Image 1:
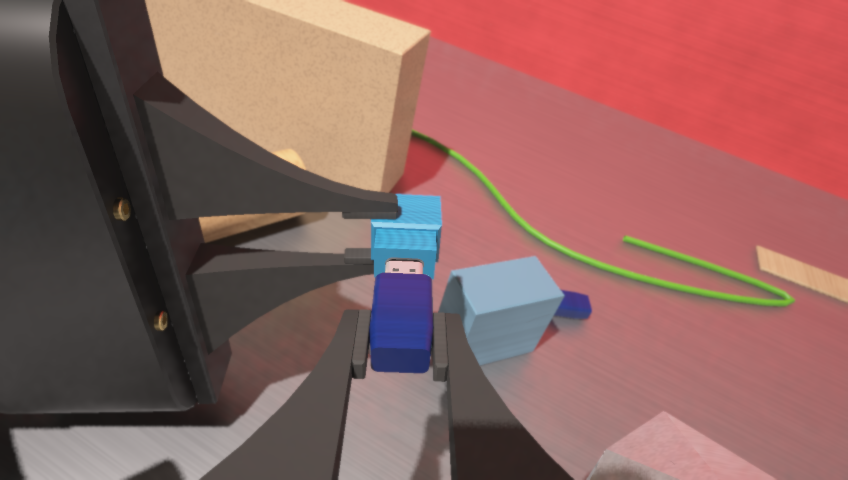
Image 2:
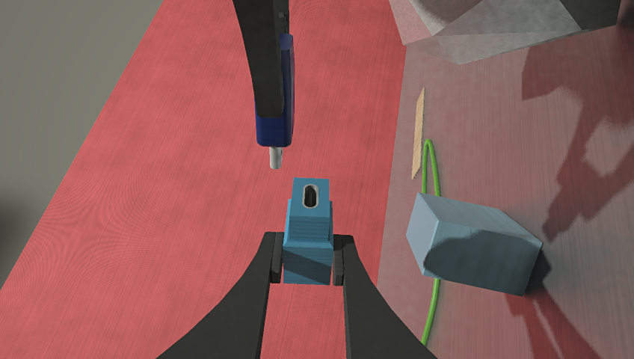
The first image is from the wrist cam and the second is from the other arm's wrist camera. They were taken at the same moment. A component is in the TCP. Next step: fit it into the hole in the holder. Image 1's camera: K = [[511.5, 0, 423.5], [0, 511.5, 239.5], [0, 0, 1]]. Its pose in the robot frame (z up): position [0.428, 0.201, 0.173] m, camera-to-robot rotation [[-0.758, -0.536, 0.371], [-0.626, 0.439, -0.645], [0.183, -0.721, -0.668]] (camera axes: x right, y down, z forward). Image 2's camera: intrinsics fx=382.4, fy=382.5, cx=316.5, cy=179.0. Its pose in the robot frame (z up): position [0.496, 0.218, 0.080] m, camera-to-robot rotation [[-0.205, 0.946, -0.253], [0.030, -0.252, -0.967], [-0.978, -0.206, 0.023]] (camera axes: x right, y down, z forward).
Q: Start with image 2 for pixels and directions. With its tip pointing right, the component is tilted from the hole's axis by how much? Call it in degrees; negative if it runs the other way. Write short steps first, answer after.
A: Tip at [276, 160]
10 mm back along its center line: [276, 121]
If it were straight, that would be at [276, 122]
The difference has a component of 0.0 px right
At about 4.58 px/mm, that's 0.0 / 4.58 = 0.0 mm
Its back end leans asin(0.0 / 10) = 0° that way
Answer: 0
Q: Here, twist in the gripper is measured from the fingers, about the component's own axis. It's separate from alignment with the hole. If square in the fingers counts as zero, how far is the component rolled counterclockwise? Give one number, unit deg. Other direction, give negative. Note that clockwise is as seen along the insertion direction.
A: 0
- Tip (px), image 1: [404, 264]
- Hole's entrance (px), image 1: [404, 264]
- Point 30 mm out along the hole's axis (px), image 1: [400, 357]
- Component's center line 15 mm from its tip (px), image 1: [402, 312]
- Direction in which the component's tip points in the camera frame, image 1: [0.00, -0.59, 0.80]
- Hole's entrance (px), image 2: [310, 196]
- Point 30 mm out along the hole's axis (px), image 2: [315, 82]
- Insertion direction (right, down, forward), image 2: [-0.04, 0.80, 0.59]
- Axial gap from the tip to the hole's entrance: 10.5 mm
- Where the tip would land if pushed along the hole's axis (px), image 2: [277, 194]
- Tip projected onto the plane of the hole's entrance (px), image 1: [405, 237]
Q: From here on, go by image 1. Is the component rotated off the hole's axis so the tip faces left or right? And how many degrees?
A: 0°
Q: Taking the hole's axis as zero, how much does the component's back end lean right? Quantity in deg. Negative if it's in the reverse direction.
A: 0
